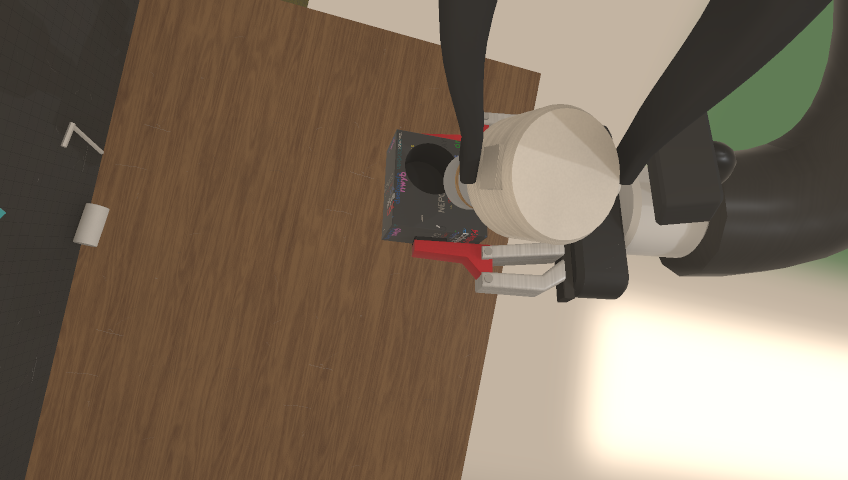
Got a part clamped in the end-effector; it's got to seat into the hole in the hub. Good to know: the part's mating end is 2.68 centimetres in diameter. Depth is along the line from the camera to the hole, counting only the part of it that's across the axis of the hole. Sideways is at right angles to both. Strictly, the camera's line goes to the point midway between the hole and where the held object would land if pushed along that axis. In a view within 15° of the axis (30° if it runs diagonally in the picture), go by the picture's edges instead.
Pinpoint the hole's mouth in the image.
[432, 168]
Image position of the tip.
[467, 181]
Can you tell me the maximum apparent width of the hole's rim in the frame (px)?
56 px
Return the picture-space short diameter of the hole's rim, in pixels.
48 px
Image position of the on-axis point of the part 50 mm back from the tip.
[525, 177]
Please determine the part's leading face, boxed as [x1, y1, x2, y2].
[443, 155, 490, 207]
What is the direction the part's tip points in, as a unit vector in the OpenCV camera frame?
[-0.36, -0.08, 0.93]
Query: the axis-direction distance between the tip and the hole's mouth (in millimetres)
25.4 mm
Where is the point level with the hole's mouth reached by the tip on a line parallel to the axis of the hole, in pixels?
[449, 201]
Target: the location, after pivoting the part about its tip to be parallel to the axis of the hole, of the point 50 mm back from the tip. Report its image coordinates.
[515, 127]
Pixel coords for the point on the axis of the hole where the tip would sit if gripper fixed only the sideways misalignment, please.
[448, 145]
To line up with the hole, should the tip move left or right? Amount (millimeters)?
left, 18.5 mm
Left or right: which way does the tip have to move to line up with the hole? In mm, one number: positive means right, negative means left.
-18.5
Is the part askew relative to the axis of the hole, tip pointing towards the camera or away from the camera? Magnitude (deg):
away, 16°
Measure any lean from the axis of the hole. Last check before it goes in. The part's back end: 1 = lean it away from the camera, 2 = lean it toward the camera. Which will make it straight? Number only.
1
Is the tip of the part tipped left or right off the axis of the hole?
left
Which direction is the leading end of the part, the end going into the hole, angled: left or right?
left
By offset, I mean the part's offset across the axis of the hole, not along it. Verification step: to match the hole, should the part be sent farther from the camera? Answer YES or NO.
YES
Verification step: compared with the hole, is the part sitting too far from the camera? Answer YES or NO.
NO
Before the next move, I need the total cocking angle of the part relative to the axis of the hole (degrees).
23°
